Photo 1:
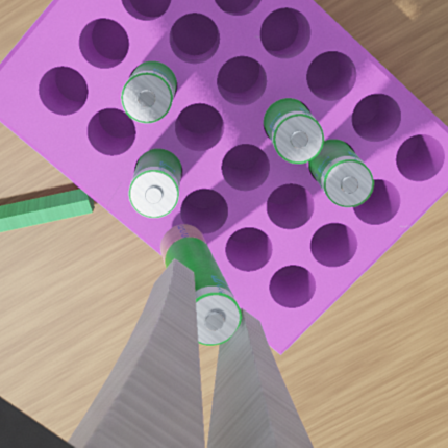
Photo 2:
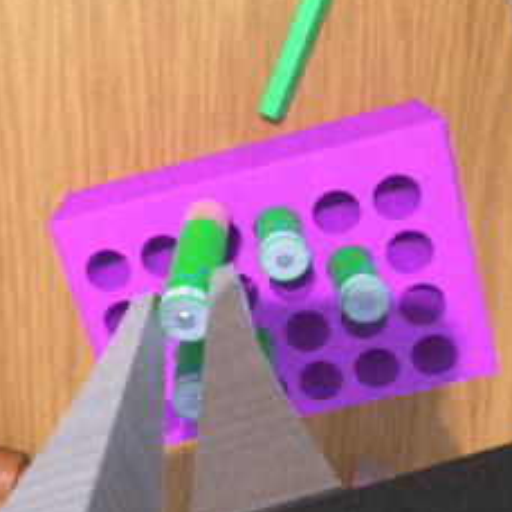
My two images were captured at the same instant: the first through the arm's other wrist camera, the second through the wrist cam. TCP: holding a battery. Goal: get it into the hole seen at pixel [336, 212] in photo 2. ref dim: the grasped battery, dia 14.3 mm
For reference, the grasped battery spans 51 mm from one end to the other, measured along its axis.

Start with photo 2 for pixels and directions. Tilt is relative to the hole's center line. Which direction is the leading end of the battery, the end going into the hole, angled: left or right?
right
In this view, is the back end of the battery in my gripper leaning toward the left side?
Yes
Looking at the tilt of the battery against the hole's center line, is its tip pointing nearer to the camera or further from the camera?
nearer
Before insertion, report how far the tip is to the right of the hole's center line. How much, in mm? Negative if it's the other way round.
-40.6
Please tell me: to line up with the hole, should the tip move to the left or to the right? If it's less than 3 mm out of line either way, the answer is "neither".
right
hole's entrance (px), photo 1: [111, 132]
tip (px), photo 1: [182, 245]
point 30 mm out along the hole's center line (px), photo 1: [97, 155]
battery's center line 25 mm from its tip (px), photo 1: [196, 278]
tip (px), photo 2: [207, 218]
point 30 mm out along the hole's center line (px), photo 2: [355, 251]
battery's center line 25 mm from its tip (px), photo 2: [197, 262]
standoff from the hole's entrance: 6.1 mm
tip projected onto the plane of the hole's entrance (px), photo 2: [207, 211]
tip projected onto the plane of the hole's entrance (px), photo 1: [182, 238]
